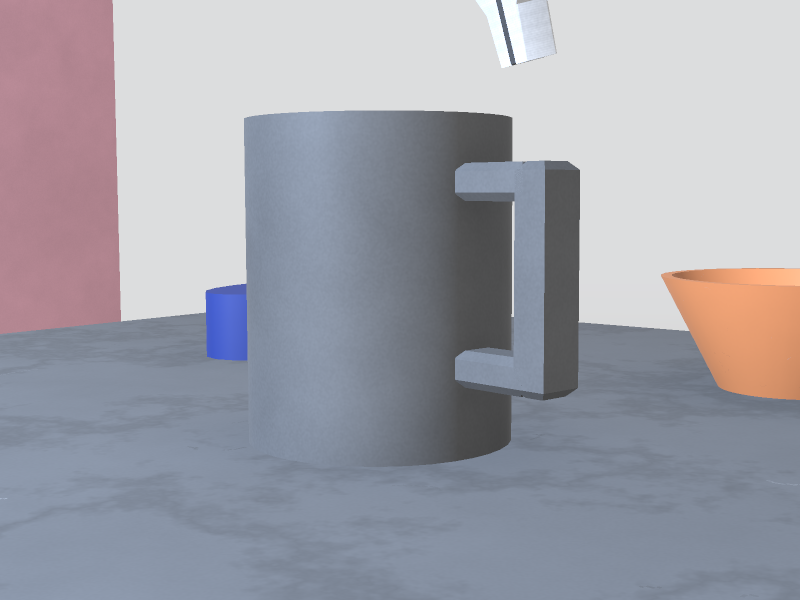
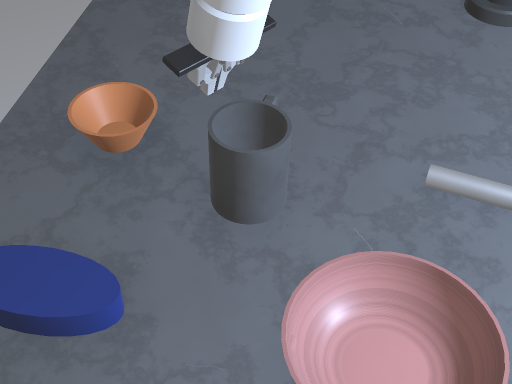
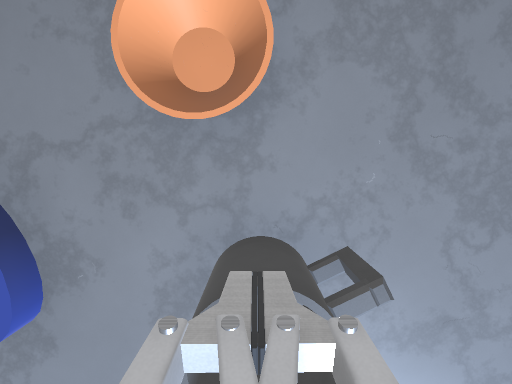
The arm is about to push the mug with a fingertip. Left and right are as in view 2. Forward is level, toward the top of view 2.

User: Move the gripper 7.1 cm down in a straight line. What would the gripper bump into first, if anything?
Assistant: The mug
